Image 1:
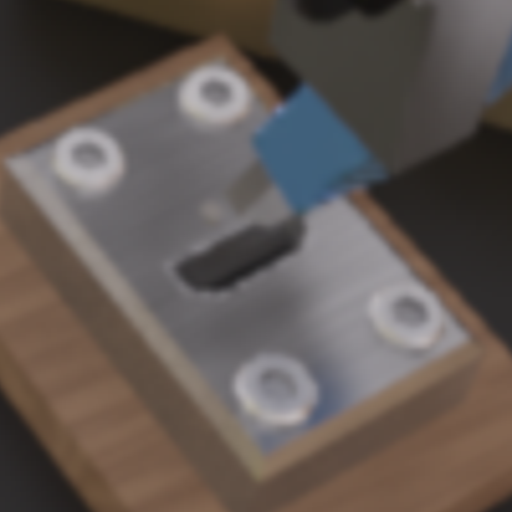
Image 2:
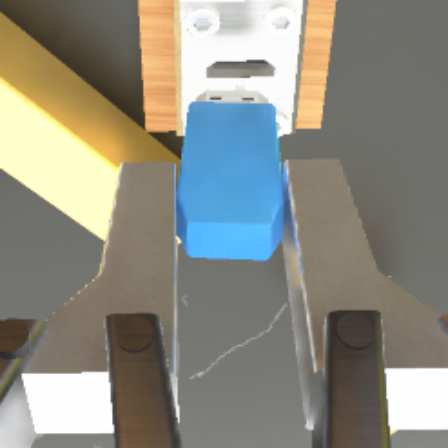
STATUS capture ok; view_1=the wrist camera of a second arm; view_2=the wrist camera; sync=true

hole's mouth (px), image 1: x=245, y=253
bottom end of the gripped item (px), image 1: x=295, y=185
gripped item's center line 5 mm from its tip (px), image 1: x=319, y=164
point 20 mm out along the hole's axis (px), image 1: x=284, y=119
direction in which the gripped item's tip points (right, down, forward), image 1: [-0.30, 0.46, 0.83]
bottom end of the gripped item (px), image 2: x=232, y=99
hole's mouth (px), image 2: x=240, y=68
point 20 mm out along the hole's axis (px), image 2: x=247, y=140
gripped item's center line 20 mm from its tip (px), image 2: x=230, y=149
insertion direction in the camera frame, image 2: [0.00, -0.61, 0.79]
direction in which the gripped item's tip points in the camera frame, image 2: [0.08, -0.34, 0.94]
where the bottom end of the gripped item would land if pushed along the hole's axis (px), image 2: x=229, y=64
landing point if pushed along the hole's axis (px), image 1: x=274, y=252

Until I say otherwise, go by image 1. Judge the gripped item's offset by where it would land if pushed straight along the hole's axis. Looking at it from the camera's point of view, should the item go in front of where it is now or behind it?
front

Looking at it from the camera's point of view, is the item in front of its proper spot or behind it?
behind

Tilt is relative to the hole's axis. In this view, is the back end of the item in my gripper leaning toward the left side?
No

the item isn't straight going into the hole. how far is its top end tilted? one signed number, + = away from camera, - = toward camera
-8°

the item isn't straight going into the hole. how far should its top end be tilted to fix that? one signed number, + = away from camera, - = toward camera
+8°

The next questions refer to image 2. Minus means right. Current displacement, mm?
2.3 mm

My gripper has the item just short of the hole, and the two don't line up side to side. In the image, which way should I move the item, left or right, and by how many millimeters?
Right, 2.3 mm

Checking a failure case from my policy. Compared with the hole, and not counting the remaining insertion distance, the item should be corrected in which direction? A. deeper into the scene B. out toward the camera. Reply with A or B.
A

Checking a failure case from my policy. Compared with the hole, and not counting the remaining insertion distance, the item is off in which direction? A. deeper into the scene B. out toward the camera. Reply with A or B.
B
